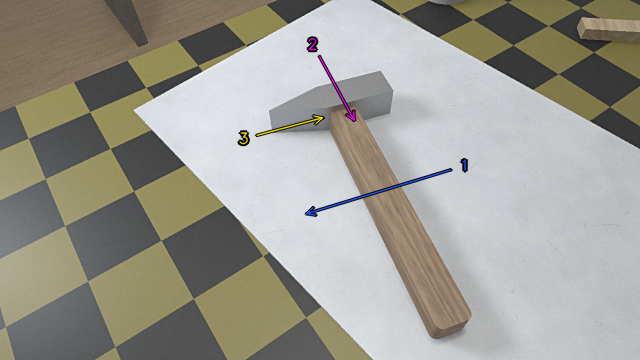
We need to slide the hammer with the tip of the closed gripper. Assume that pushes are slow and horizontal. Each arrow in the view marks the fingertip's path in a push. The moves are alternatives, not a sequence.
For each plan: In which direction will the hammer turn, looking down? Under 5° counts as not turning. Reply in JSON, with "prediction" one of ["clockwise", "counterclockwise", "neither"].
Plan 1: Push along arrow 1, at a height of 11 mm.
{"prediction": "clockwise"}
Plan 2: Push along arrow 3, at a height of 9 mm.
{"prediction": "clockwise"}
